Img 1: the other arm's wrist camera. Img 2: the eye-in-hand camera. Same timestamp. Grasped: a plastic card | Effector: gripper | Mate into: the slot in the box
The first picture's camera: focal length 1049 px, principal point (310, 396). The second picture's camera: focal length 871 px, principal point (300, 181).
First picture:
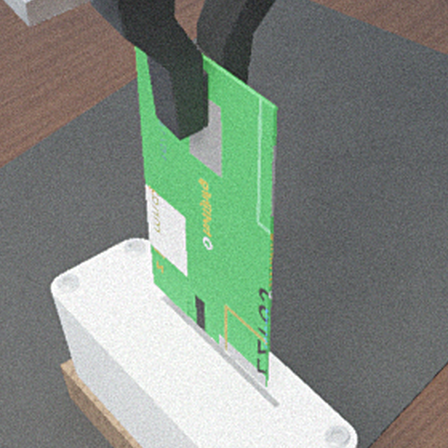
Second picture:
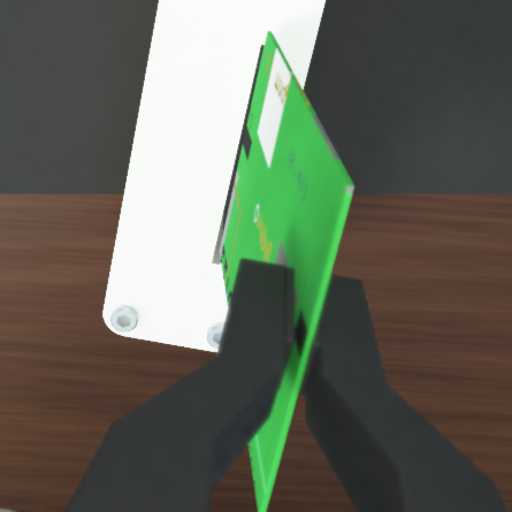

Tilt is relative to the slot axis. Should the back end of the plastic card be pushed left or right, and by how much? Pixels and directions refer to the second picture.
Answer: Left, 6°
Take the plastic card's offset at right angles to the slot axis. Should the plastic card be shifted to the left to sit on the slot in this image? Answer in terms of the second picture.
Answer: Yes
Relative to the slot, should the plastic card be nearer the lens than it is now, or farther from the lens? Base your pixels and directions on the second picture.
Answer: Farther
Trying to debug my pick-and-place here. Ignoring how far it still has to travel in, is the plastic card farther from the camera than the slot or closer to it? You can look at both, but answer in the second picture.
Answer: Closer
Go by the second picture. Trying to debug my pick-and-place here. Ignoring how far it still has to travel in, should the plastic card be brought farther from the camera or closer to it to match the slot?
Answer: Farther
